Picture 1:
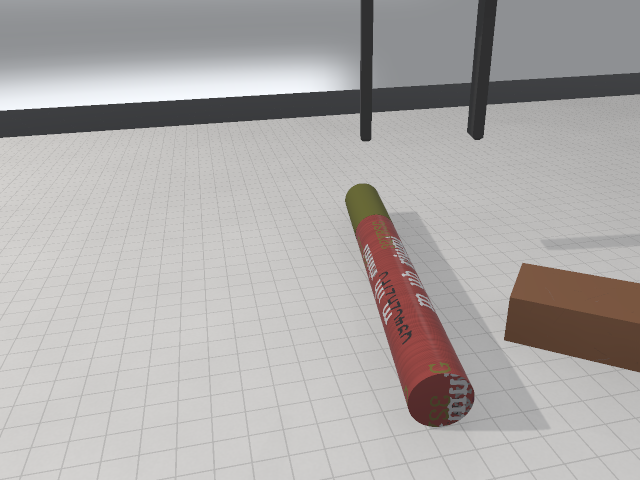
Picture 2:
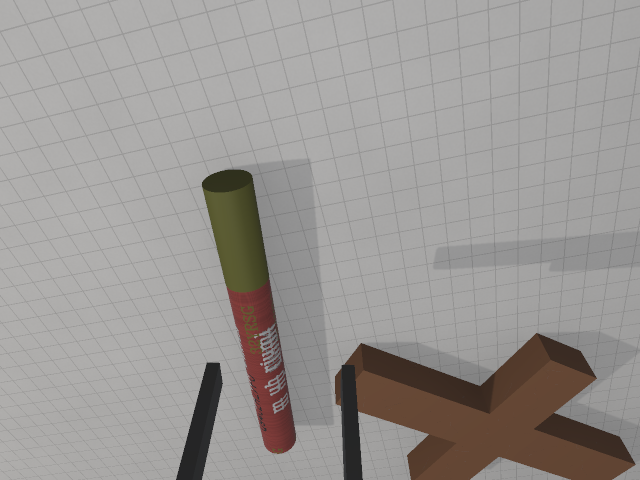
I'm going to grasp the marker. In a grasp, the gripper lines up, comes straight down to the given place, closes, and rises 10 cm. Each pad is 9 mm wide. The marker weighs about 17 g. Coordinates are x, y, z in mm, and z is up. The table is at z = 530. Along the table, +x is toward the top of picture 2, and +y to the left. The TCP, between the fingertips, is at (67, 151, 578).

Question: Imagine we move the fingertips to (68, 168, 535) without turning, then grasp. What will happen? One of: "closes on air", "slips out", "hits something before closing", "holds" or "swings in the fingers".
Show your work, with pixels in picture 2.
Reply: Open fingertips: (196, 279) and (292, 280)
Their height above the table: 5 mm
Way in: clear.
The fingers overlap it by 11 mm from their tips.
Width at the pads: 16 mm
Once gripped, the pads press on it head-on.
Weight: about 17 g
Center of mass: (258, 335), 28 mm horizontally from the middle of where it's gripped
The pads can hold that.
Answer: holds
